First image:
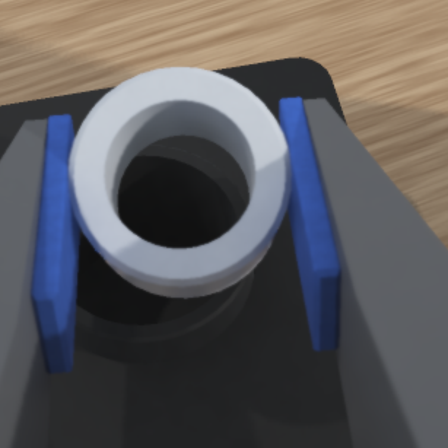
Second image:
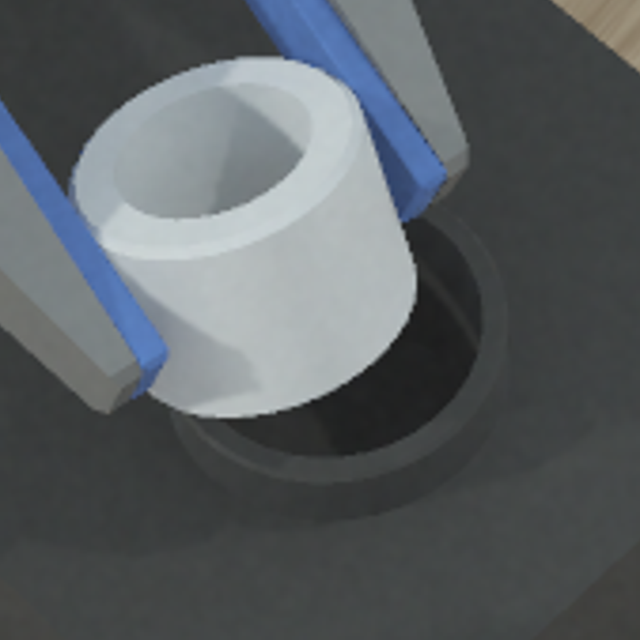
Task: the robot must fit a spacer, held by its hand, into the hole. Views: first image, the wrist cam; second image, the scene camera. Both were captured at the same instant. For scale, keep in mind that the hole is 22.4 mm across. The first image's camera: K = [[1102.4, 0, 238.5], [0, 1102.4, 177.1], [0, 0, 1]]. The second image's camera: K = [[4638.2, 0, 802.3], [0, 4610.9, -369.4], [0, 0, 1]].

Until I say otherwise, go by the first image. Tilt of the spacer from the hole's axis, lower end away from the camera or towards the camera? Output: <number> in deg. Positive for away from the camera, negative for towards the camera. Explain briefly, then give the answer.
Lower end at (183,199)
10 mm back along its center line: (181,184)
If it were straight, that would be at (181,149)
The difference has a component of 30.7 px towards the camera
At about 8.21 px/mm, that's 30.7 / 8.21 = 3.7 mm
Its top leans asin(3.7 / 10) = 22° that way, so its lower end points away from the camera
So: 22
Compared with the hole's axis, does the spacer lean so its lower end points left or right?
right
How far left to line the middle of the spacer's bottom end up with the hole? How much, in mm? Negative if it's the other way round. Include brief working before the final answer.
Lower end at (183,199), hole at (142,236)
Gap along the axis ≈ 7.3 mm
Pushed straight in, it lands at (185,232)
Its miss has a component of 42.5 px right
Scale that way ≈ 8.65 px/mm
Offset = 42.5 / 8.65 = 4.9 mm
So: 4.9
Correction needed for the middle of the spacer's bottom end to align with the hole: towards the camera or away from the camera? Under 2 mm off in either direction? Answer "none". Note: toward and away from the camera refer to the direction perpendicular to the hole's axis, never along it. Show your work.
The first image: lower end at (183,199), hole at (142,236)
The second image: lower end at (272,312), hole at (332,324)
Let g be the gap along the axis, d the offset away from the first image's camera, and s the offset to the right in the first image
s ≈ 4.9 mm
In the first image it looks 3.5 mm out along the axis: 0.49 g + 0.87 d - 0.03 s = 3.5
In the second image it looks 1.5 mm out along the axis: 0.5 g - 0.75 d - 0.43 s = 1.5
Solving: g = 7.3 mm, d = 0.1 mm
So: none
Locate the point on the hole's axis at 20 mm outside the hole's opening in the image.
(131,138)
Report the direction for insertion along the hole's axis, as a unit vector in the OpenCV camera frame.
[-0.02, 0.54, 0.84]
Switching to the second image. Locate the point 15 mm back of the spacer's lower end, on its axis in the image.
(216,158)
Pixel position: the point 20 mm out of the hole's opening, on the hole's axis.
(314,184)
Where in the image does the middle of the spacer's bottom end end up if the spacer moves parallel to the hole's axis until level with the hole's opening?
(280,361)
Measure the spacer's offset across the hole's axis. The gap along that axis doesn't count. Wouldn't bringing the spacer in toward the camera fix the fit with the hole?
No
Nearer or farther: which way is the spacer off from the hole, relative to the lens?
Nearer
